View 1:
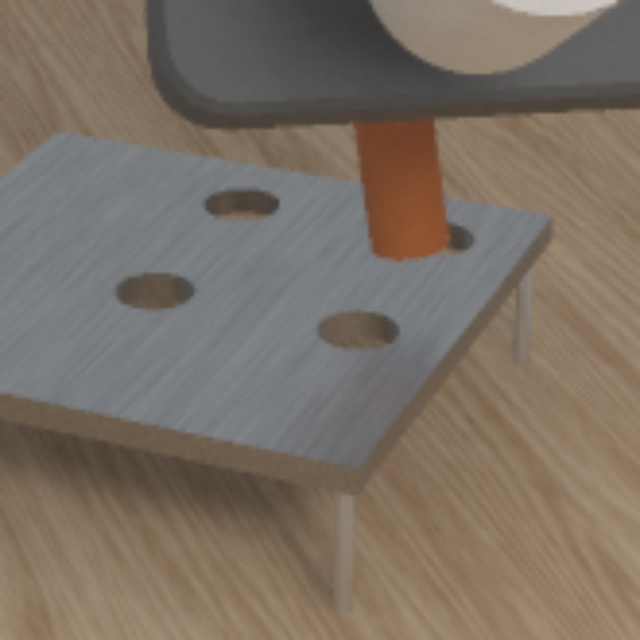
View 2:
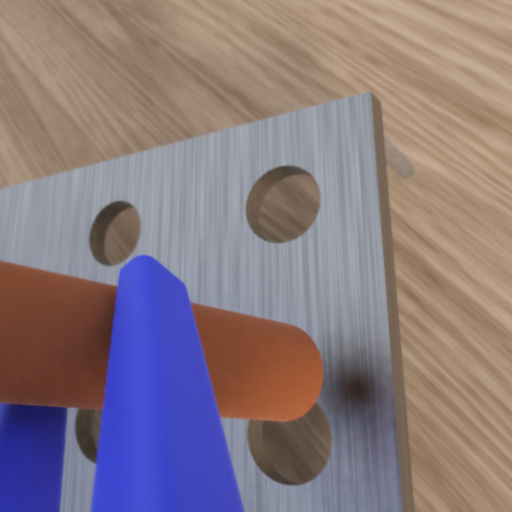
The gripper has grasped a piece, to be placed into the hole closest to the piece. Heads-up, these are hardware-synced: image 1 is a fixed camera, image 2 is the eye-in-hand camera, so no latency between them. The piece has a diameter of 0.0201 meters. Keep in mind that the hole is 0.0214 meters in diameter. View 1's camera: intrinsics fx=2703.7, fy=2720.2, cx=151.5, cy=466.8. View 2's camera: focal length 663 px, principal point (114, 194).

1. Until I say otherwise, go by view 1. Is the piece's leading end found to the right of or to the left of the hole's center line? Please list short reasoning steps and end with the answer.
Tip at (410, 243), hole at (358, 330)
Gap along the axis ≈ 20.3 mm
Pushed straight in, it lands at (408, 315)
Its miss has a component of 49.3 px right
Scale that way ≈ 3.9 px/mm
Offset = 49.3 / 3.9 = 12.6 mm
So: right
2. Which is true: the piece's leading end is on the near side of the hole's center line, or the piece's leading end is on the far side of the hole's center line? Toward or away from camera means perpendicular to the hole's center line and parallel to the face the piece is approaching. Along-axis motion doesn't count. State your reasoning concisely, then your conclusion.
View 1: tip at (410, 243), hole at (358, 330)
View 2: tip at (280, 371), hole at (287, 436)
Let g be the gap along the axis, d the offset away from view 1's camera, and s the offset to the right in view 1
s ≈ 12.6 mm
In view 1 it looks 22.1 mm out along the axis: 0.88 g + 0.47 d = 22.1
In view 2 it looks -12.8 mm across the axis (down is positive): -0.94 d - 0.35 s = -12.8
Solving: g = 20.3 mm, d = 8.9 mm
So: far side
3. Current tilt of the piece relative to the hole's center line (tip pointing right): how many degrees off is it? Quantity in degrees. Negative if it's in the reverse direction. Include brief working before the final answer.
Tip at (410, 243)
30 mm back along its center line: (395, 133)
If it were straight, that would be at (413, 134)
The difference has a component of 17.7 px left
At about 4.03 px/mm, that's 17.7 / 4.03 = 4.4 mm
Its tail end leans asin(4.4 / 30) = 8° that way, so its tip points right
So: 8
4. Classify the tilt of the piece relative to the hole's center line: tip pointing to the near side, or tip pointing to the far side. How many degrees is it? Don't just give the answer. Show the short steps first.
If it were straight, the piece would be seen about 64° from end-on
It's seen about 67° from end-on
Its tail end leans 67 - 64 = 3° to the far side, so its tip points to the near side
So: near side, 3°
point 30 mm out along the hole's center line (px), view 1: (360, 223)
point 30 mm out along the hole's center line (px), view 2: (220, 431)
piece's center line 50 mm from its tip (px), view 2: (100, 345)
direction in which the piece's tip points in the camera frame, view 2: [0.75, 0.25, 0.61]
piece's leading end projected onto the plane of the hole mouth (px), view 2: (321, 380)
